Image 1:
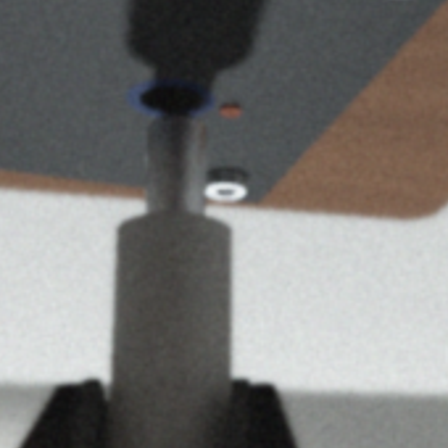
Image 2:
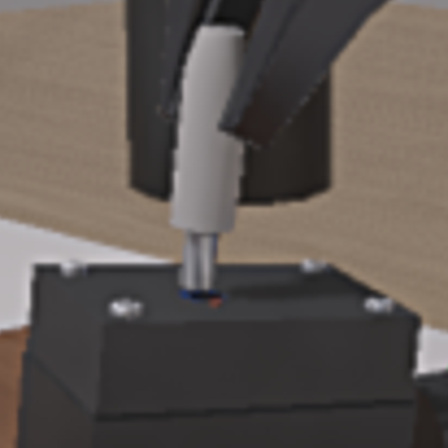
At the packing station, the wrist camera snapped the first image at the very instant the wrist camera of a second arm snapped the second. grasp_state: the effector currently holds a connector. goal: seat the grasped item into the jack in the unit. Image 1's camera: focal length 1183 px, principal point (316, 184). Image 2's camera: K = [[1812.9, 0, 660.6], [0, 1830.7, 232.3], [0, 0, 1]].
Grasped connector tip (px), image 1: (177, 121)
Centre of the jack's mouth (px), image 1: (171, 99)
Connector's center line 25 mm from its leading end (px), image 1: (171, 387)
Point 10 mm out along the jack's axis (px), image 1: (167, 200)
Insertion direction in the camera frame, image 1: [-0.01, -0.92, 0.38]
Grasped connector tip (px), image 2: (196, 290)
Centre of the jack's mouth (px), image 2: (203, 295)
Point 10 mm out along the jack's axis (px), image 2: (209, 237)
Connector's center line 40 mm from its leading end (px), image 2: (219, 51)
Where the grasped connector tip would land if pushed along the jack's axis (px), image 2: (195, 297)
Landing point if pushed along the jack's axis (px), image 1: (178, 109)
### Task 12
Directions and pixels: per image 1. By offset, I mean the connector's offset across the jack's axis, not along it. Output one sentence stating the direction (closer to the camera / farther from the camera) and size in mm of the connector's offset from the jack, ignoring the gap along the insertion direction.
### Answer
The connector is 2 mm farther from the camera.
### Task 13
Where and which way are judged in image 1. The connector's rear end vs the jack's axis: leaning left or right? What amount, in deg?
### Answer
Right, 1 deg
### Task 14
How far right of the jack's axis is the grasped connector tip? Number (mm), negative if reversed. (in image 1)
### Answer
1
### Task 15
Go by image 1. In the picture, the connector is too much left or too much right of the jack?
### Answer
Too much right
